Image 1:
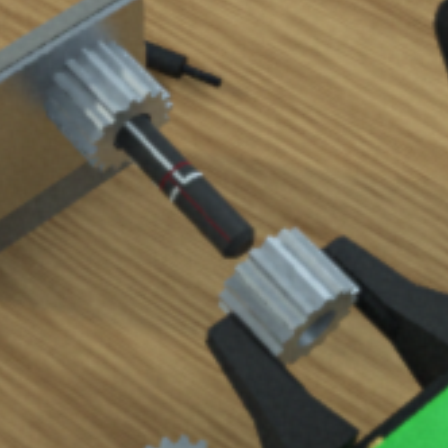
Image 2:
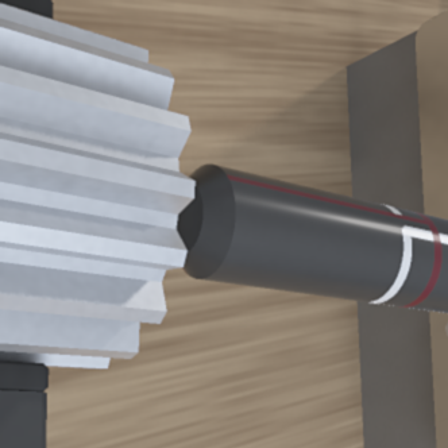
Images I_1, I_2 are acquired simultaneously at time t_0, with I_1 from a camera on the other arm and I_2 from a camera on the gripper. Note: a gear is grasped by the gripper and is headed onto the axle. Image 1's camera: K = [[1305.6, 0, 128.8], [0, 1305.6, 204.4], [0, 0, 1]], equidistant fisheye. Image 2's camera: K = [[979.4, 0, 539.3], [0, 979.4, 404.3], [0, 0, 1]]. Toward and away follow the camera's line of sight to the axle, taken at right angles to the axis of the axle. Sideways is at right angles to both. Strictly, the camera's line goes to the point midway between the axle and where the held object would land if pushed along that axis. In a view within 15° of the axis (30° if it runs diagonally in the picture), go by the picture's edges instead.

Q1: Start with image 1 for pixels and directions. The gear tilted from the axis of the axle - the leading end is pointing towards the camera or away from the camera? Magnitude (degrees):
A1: 0°
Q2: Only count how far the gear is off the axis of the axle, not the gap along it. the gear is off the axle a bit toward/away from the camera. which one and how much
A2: away, 1.3 mm
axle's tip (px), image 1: (244, 248)
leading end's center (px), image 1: (260, 268)
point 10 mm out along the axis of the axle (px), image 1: (270, 275)
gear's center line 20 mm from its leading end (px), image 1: (312, 323)
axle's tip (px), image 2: (183, 218)
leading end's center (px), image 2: (109, 209)
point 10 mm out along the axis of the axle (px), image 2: (73, 197)
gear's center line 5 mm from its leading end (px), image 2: (50, 198)
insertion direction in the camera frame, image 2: [0.65, 0.03, 0.76]
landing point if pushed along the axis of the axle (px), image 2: (175, 221)
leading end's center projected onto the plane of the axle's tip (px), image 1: (243, 251)
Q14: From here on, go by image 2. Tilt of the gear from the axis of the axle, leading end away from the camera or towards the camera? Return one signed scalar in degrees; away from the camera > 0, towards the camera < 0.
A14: 0
